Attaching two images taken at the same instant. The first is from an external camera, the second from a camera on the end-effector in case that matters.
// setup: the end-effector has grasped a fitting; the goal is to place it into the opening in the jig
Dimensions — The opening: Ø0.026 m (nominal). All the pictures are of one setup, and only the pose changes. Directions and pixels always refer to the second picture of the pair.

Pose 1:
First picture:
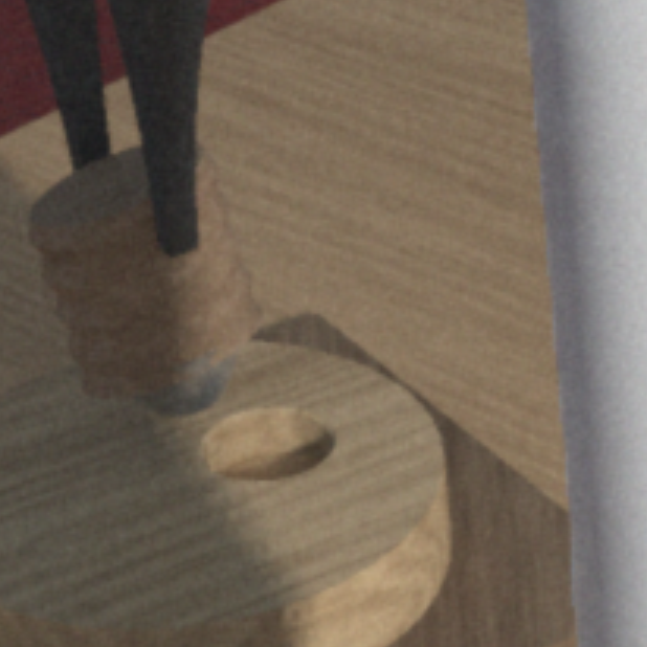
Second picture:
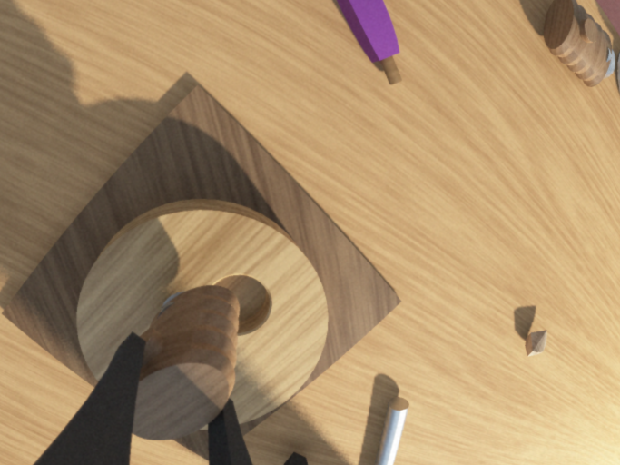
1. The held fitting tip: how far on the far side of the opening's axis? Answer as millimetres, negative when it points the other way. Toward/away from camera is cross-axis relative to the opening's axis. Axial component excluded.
-4.5

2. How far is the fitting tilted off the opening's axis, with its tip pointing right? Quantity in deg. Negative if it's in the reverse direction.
8

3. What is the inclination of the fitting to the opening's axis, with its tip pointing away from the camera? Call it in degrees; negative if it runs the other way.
-3
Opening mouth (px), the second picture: [237, 306]

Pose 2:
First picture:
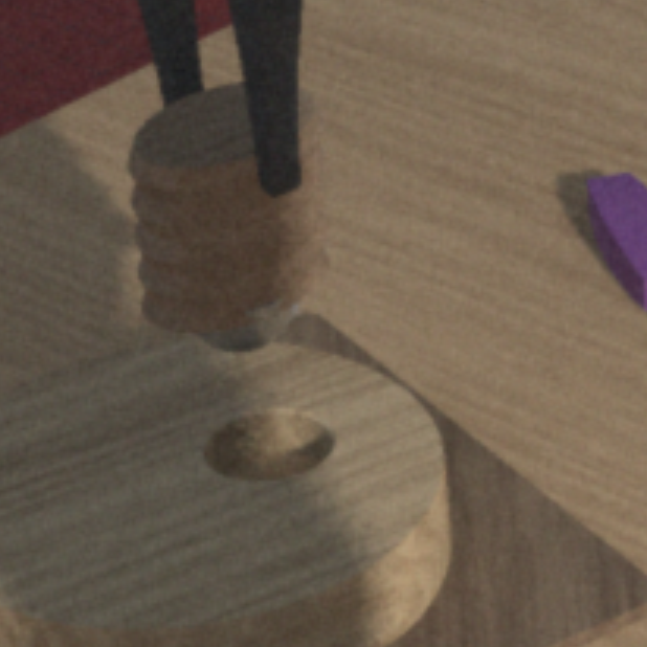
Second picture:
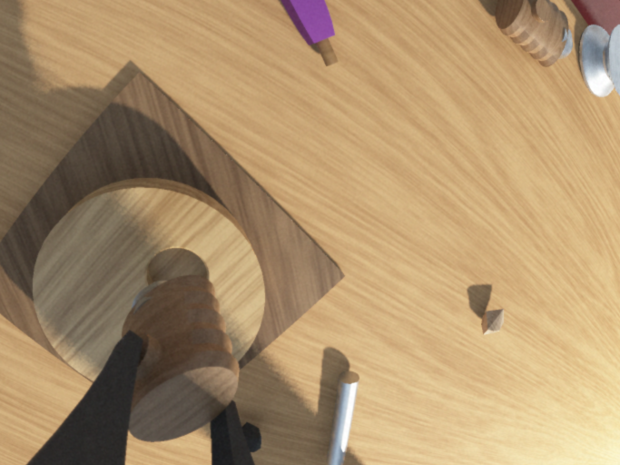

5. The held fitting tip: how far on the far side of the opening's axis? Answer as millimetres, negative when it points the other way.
-2.9

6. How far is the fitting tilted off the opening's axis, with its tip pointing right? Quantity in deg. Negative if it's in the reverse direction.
-7

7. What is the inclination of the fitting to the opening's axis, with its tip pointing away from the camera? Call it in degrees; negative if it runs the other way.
-8
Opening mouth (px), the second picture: [176, 277]

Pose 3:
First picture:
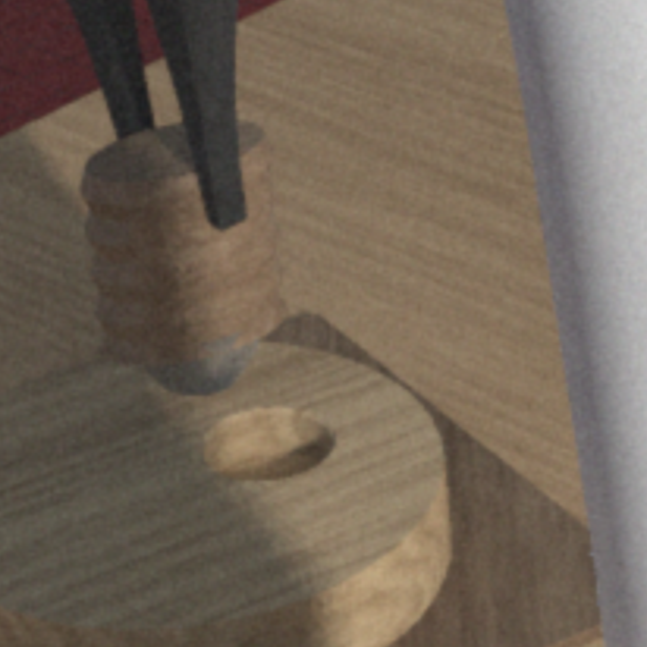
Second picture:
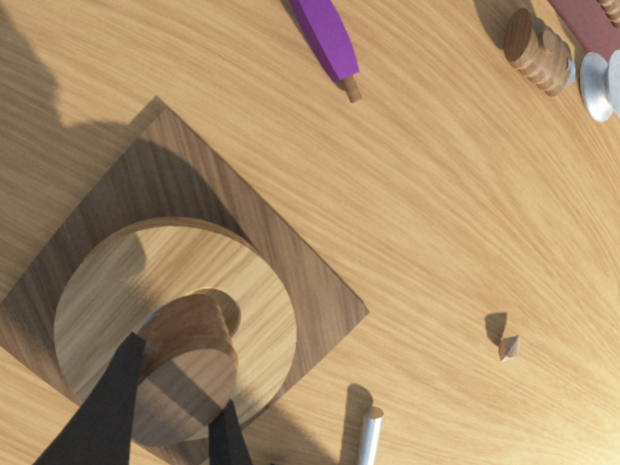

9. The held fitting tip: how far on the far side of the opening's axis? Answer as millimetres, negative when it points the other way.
-3.8

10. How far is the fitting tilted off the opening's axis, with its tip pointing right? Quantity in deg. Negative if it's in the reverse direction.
-1

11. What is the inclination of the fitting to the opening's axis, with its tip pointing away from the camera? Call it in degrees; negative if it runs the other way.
3
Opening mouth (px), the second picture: [207, 318]
